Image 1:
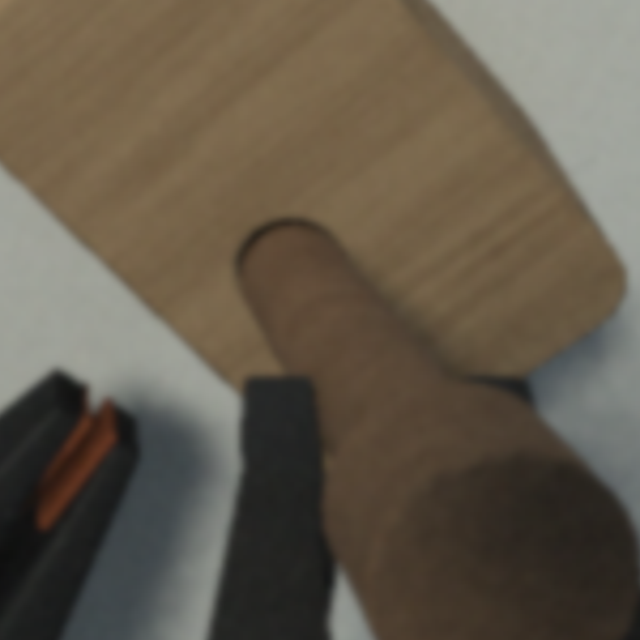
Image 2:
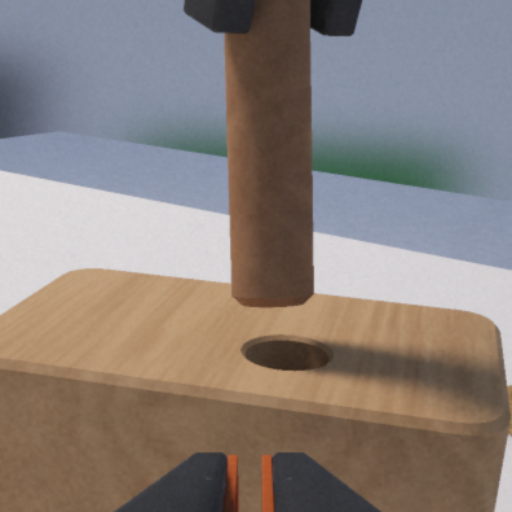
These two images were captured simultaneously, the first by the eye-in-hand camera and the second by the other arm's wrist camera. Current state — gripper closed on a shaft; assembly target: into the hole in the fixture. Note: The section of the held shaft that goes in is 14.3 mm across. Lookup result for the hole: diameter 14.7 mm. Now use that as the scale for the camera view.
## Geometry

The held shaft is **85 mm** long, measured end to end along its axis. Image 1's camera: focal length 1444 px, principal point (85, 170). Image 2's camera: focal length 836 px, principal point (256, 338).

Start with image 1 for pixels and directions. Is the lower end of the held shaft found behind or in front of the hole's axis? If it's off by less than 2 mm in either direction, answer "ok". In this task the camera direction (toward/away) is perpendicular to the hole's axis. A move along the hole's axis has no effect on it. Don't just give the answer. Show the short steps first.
Image 1: tip at (290, 273), hole at (290, 269)
Image 2: tip at (272, 304), hole at (287, 351)
Let g be the gap along the axis, d the offset away from image 1's camera, and s the offset to the right in image 1
s ≈ 0.0 mm
In image 1 it looks 0.6 mm out along the axis: 0.5 g + 0.86 d = 0.6
In image 2 it looks 8.0 mm out along the axis: 0.92 g - 0.24 d + 0.3 s = 8.0
Solving: g = 7.7 mm, d = -3.8 mm
Answer: in front
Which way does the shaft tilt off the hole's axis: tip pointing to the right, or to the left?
left
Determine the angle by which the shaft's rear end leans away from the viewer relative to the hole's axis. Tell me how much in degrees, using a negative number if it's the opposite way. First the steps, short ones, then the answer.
Tip at (290, 273)
50 mm back along its center line: (388, 414)
If it were straight, that would be at (343, 517)
The difference has a component of 83.0 px toward the viewer
At about 8.04 px/mm, that's 83.0 / 8.04 = 10.3 mm
Its rear end leans asin(10.3 / 50) = 12° that way, so its tip points away from the viewer
Answer: -12
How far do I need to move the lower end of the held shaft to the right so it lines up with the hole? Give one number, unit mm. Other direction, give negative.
0.0
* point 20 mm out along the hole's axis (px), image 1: (306, 347)
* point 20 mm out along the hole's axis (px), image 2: (294, 239)
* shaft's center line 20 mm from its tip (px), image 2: (270, 186)
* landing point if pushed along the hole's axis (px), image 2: (270, 345)
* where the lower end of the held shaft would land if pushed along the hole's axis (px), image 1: (284, 245)
